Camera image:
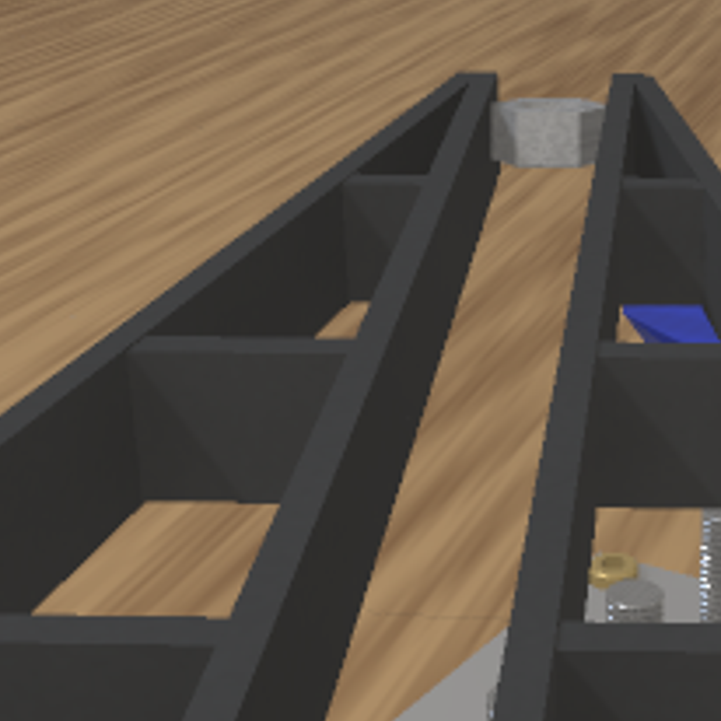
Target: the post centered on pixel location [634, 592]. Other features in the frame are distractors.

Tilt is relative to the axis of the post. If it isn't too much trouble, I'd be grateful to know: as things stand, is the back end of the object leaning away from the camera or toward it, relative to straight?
Away
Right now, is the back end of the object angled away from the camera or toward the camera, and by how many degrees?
Away from the camera, 6 degrees
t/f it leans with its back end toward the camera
false
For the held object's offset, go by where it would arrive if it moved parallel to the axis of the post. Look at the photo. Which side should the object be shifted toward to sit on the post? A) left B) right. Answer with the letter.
B
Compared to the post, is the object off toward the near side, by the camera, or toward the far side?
Toward the near side, 1.0 mm.
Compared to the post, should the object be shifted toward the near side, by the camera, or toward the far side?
Toward the far side, 1.0 mm.
